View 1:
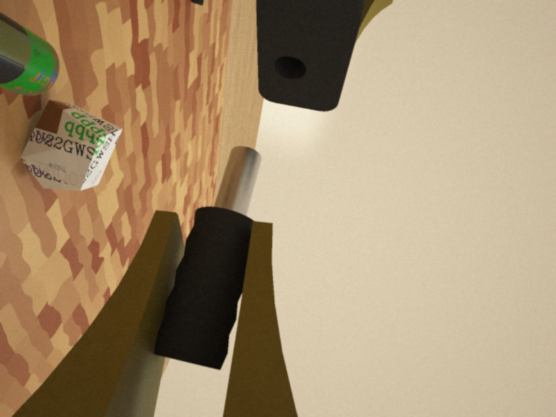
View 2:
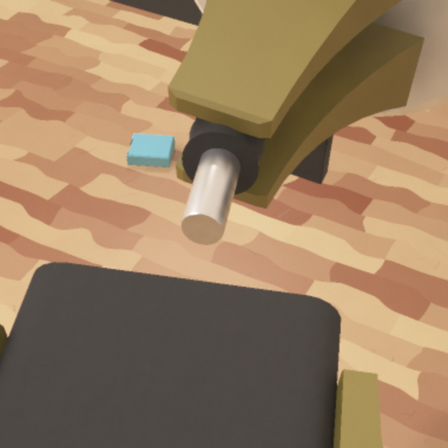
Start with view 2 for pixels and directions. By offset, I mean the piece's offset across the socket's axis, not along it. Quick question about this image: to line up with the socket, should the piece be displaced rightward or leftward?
It should be displaced leftward.
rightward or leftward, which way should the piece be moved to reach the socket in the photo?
leftward
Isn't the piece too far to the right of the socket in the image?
Yes
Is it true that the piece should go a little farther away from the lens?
No
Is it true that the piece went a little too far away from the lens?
Yes
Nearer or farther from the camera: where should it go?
nearer
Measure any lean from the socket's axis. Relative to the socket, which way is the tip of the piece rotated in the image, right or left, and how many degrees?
Left, 2 degrees
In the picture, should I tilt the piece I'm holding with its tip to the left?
No
